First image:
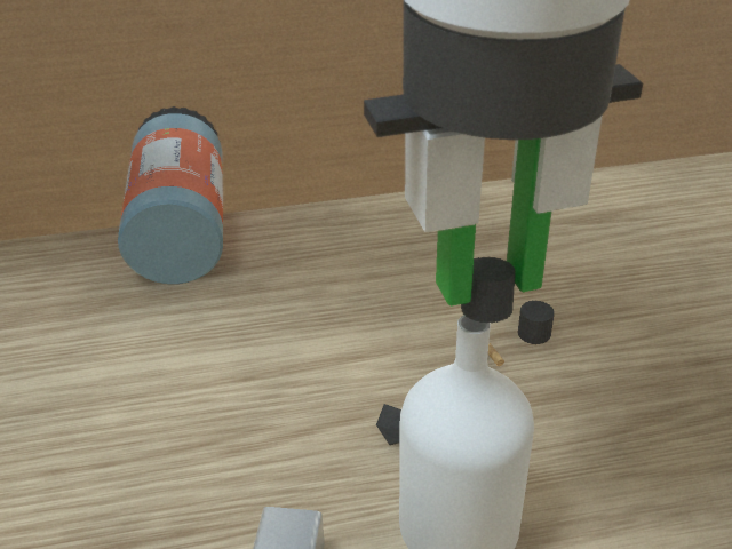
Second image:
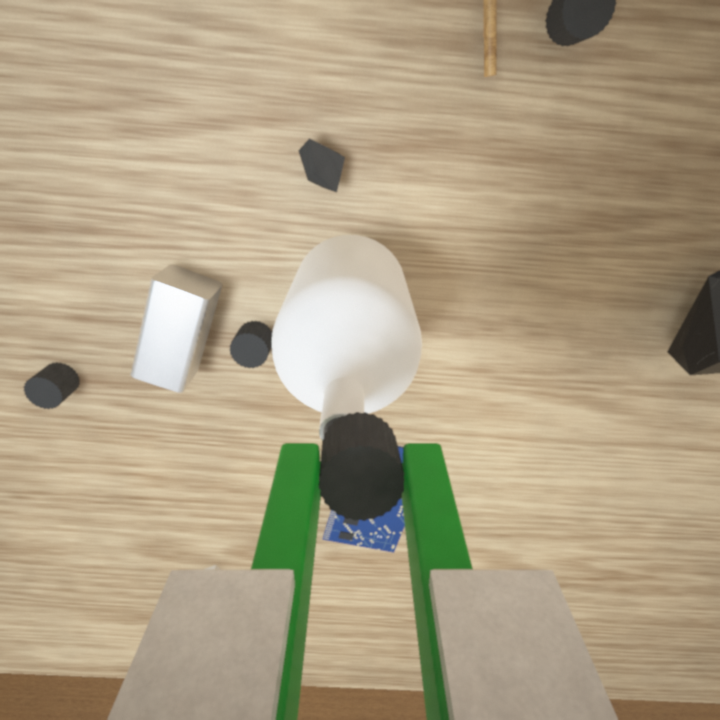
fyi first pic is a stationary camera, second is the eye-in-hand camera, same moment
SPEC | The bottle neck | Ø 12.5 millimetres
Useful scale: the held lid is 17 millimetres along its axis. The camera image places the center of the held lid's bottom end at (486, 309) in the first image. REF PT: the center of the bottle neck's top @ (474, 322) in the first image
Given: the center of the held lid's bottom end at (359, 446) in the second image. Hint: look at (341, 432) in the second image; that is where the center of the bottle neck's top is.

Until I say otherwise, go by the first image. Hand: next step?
Swing the held lid's rear end 8° towards the camera, pivoting on its leading end. Shift the held lid 4.4 mm left and 1.8 mm towards the camera. Then guide it straight on.
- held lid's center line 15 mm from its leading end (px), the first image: (488, 274)
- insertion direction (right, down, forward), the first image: [0.02, 0.79, 0.61]
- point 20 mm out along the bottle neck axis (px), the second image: (338, 483)
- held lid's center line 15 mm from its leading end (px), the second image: (361, 478)
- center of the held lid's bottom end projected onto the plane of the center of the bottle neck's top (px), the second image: (359, 433)
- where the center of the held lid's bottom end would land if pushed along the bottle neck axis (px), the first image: (485, 320)
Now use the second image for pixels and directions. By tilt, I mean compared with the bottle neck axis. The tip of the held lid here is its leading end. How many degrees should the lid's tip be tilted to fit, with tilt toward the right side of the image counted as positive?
2°
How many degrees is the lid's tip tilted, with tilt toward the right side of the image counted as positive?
-2°
